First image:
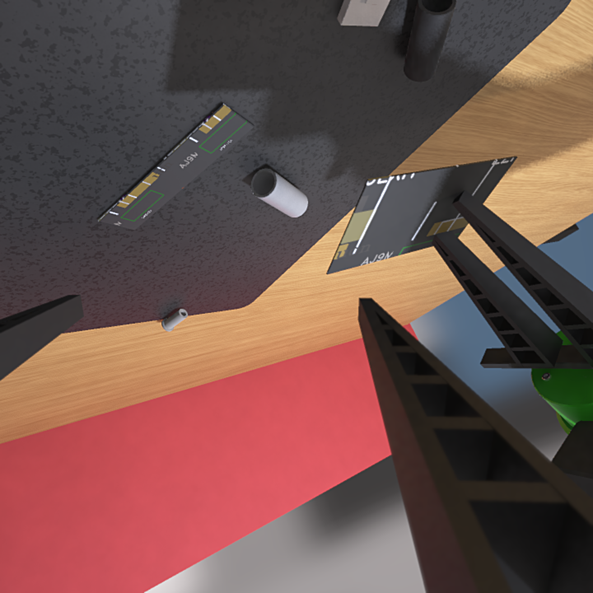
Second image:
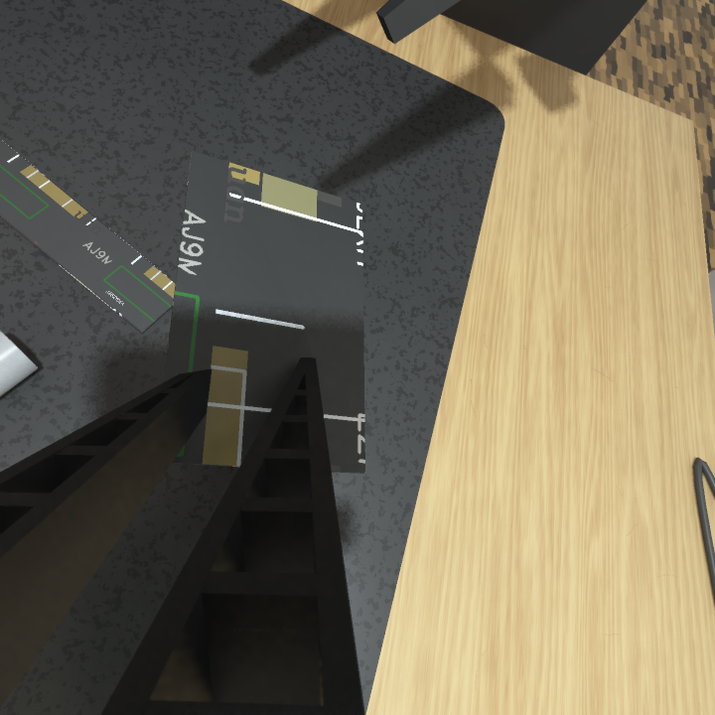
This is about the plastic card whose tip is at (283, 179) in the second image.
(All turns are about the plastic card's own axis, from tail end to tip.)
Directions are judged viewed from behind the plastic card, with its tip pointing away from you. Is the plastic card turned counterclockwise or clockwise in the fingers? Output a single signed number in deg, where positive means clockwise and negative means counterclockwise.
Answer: 30
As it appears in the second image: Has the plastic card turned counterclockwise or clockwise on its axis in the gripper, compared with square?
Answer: Clockwise
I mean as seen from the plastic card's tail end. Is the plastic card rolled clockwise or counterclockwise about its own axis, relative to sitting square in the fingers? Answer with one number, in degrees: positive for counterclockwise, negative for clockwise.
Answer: -30
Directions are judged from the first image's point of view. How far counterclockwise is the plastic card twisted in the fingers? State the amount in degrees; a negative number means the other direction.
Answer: 30
